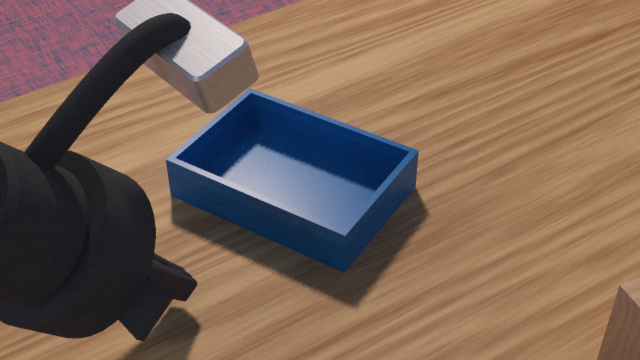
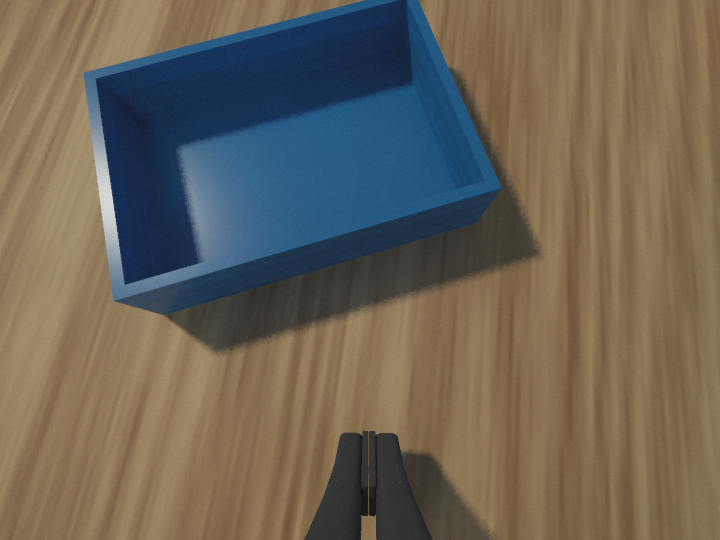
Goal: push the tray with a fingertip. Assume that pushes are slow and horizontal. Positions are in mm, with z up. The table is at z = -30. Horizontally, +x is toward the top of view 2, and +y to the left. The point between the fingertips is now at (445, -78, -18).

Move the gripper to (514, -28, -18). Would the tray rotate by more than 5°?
Yes

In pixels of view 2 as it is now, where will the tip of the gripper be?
(229, 239)

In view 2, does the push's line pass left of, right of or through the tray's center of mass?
Left of it
